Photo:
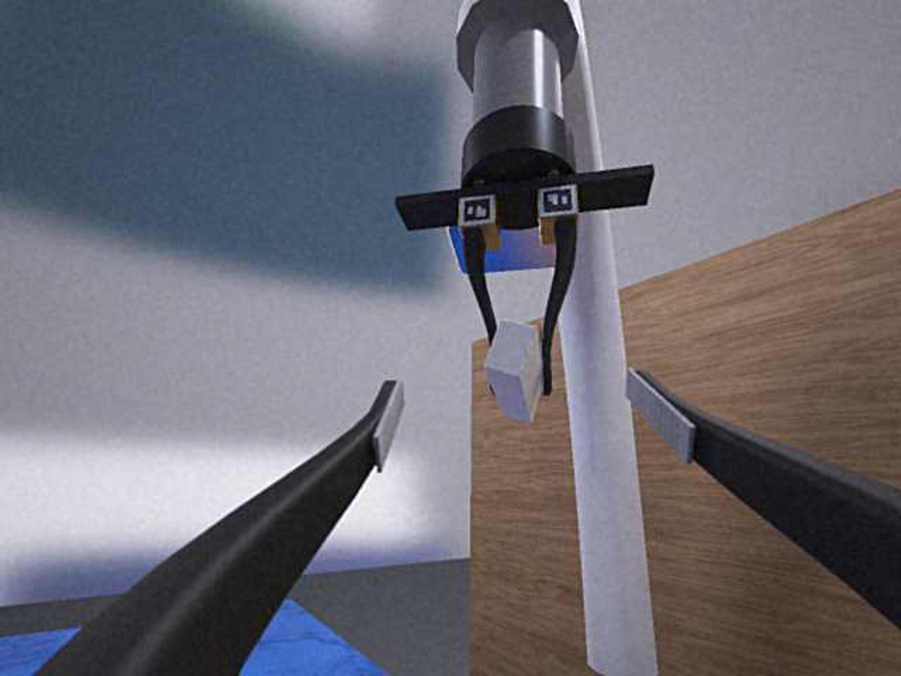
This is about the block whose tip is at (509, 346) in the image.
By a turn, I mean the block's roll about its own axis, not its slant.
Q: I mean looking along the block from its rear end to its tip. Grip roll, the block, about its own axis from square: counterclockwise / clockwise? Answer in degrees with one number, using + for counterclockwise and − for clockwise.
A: 18
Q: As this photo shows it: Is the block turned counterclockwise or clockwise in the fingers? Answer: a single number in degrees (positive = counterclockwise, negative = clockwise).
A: -18
